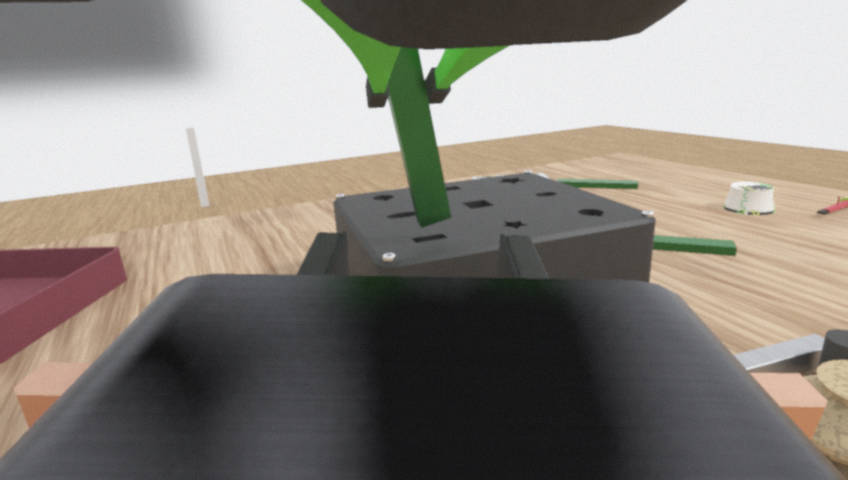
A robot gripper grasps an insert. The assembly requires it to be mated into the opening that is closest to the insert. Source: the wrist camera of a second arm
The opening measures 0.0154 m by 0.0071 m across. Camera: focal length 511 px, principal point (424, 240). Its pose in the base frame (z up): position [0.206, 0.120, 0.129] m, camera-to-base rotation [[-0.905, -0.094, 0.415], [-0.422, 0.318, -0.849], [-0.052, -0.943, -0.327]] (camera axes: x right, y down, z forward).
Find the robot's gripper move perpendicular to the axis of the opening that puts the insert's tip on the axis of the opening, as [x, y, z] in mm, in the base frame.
[3.4, -1.0, 0.0]
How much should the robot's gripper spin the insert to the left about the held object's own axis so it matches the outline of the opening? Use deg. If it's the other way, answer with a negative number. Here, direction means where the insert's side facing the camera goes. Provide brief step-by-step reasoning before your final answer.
Across its lower end, its midline runs from (420, 225) to (448, 215)
Matched to the opening, that would run from (420, 225) to (447, 215)
So it's rolled about 2° to the left
Final answer: -2
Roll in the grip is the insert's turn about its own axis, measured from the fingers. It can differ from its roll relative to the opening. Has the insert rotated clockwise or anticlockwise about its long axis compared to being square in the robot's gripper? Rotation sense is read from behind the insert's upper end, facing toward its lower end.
Anticlockwise
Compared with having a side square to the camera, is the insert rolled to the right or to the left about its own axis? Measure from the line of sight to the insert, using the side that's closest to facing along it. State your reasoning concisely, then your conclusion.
Across its lower end, its midline runs from (420, 225) to (448, 215)
Square to the camera, that would run from (420, 223) to (448, 217)
So it's rolled about 13° to the right
Final answer: Right
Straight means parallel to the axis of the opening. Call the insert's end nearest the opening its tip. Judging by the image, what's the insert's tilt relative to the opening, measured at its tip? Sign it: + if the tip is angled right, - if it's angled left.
8°
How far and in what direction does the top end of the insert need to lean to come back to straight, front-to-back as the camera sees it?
14° away from the camera
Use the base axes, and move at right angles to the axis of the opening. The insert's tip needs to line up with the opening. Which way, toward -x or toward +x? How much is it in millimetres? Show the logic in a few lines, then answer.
Move to the right ≈ -2.6 mm, along [-0.91, -0.42, 0.00]
Move further from the camera ≈ 2.3 mm, along [0.42, -0.91, 0.00]
x: -2.6 × -0.91 + 2.3 × 0.42 = 3.3 mm
Final answer: +x, 3.3 mm
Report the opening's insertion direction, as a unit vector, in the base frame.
[0.00, 0.00, -1.00]
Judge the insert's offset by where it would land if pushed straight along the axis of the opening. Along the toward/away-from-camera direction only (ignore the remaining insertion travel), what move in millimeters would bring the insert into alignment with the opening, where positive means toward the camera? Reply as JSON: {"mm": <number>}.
{"mm": -2.3}
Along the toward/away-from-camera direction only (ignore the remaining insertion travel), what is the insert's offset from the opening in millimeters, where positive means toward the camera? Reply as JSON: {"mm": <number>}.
{"mm": 2.3}
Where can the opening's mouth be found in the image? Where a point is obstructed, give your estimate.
(429, 238)
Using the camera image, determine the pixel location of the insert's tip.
(434, 220)
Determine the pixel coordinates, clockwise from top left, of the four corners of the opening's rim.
(411, 238), (442, 233), (448, 237), (415, 243)
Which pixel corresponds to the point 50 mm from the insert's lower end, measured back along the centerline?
(411, 114)
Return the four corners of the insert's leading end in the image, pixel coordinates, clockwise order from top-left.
(419, 222), (446, 213), (450, 218), (422, 227)
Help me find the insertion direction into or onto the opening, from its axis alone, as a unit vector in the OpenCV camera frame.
[0.05, 0.94, 0.33]
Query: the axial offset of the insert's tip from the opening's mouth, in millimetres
9.0 mm
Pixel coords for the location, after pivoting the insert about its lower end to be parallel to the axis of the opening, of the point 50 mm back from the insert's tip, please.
(428, 105)
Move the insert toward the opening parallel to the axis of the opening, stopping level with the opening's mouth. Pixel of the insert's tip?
(435, 239)
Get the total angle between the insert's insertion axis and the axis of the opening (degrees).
17°
